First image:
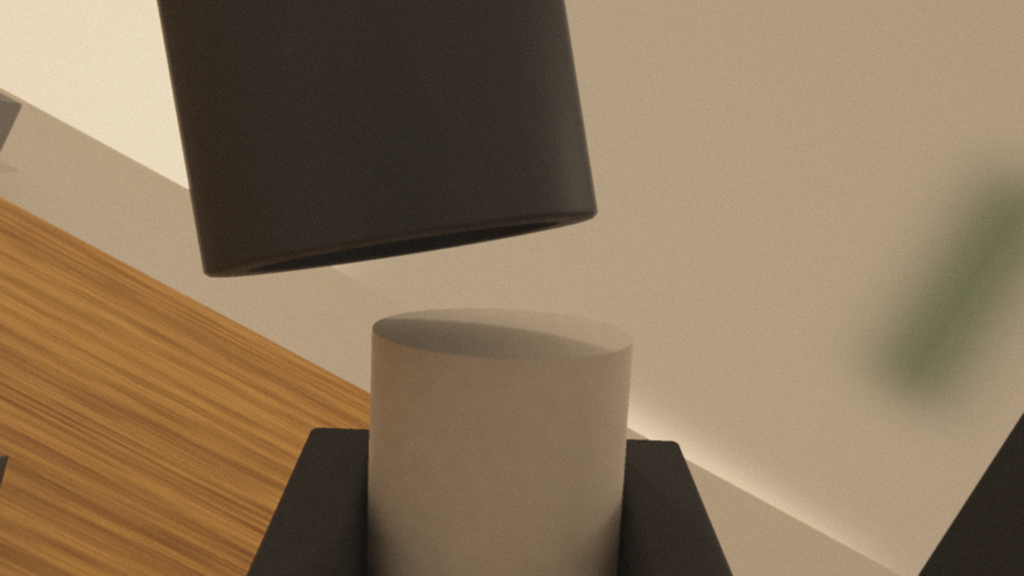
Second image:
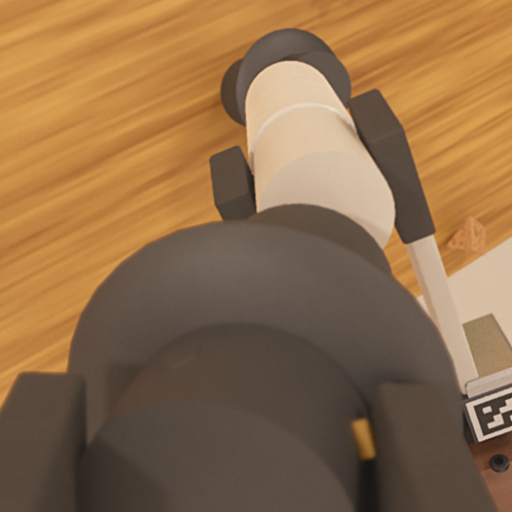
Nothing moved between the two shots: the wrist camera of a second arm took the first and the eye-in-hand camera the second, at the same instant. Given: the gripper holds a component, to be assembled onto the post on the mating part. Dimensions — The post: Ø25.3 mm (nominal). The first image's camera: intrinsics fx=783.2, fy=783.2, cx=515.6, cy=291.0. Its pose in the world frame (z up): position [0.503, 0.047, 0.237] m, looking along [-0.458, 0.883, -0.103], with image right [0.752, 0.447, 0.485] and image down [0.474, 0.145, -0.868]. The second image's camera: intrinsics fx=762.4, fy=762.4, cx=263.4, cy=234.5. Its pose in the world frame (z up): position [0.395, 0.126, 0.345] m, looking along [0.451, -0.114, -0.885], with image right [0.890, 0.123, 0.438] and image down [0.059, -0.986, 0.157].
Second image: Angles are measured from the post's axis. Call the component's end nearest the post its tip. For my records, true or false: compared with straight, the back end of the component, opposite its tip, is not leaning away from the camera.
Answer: True
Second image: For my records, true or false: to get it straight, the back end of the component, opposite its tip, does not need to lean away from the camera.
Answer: False
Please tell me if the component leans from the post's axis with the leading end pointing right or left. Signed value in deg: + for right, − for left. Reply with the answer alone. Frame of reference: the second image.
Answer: 13
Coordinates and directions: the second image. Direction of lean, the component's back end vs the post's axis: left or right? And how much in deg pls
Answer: Left, 13°
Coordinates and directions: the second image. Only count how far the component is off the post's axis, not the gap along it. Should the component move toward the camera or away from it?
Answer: toward
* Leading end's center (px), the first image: [408, 247]
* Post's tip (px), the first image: [503, 329]
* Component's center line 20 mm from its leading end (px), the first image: [369, 15]
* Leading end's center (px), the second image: [302, 290]
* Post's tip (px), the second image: [326, 217]
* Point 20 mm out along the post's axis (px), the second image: [340, 259]
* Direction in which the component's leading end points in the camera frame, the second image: [0.20, -0.33, 0.92]
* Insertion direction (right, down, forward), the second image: [-0.03, -0.36, 0.93]
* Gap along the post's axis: 8 mm
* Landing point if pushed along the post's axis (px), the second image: [298, 271]
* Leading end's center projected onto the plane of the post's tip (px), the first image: [405, 343]
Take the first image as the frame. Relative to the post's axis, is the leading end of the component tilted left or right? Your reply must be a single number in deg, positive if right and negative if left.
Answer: 11
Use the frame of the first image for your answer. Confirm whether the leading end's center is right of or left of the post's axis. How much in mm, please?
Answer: Left, 9 mm
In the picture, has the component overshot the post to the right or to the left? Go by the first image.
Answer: It has overshot to the left.
